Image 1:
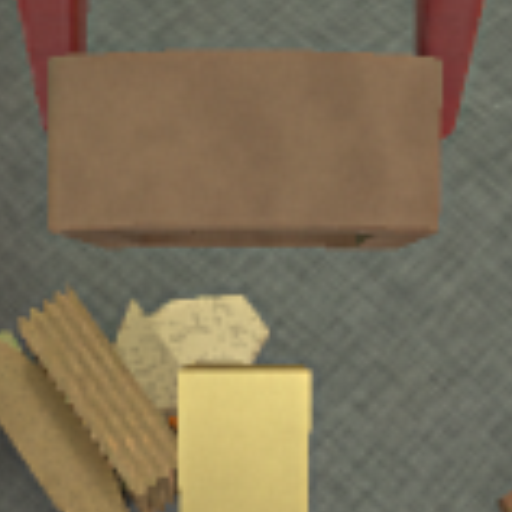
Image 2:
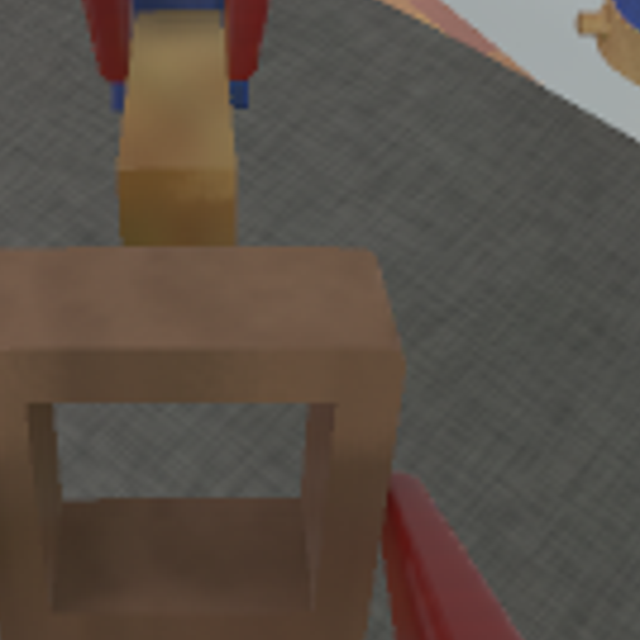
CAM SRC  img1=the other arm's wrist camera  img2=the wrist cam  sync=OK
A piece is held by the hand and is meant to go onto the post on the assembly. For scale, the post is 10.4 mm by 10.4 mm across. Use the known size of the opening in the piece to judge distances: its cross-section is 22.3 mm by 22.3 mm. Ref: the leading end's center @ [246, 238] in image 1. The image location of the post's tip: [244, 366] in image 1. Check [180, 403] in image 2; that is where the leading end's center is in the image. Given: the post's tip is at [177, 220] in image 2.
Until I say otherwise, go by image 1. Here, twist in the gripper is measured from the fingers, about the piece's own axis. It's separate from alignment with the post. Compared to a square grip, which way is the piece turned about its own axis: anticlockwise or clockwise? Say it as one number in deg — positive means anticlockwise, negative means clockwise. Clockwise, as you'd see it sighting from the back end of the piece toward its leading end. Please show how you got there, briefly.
Across its leading end, its midline runs from [78, 241] to [415, 243]
Square in the fingers, that would run from [78, 241] to [415, 243]
So it's rolled about 0°
Final answer: 0

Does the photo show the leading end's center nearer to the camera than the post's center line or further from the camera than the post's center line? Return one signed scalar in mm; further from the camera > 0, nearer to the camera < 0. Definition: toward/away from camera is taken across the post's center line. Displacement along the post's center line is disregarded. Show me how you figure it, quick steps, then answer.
Image 1: leading end at [246, 238], post at [244, 366]
Image 2: leading end at [180, 403], post at [177, 220]
Let g be the gap along the axis, d the offset away from image 1's camera, and s the offset to the right in image 1
s ≈ 0.0 mm
In image 1 it looks 12.4 mm out along the axis: 1.0 g + 0.06 d = 12.4
In image 2 it looks 16.1 mm out along the axis: 0.47 g + 0.88 d + 0.03 s = 16.1
Solving: g = 11.7 mm, d = 12.1 mm
Final answer: 12.1

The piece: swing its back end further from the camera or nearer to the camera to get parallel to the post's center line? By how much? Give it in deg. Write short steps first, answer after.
If it were straight, the piece would be seen about 93° from end-on
It's seen about 93° from end-on
Its back end leans 93 - 93 = 0°
Final answer: 0°
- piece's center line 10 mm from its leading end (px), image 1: [247, 136]
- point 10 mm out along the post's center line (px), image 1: [245, 249]
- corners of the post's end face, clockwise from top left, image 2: [116, 170], [236, 167], [236, 268], [122, 271]
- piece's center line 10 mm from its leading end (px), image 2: [181, 477]
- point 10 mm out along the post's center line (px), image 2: [177, 276]
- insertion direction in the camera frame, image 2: [-0.04, -0.67, 0.74]
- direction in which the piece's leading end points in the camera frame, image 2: [-0.04, -0.67, 0.74]
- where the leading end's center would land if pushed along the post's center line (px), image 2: [180, 330]
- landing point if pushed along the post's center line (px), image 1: [245, 359]
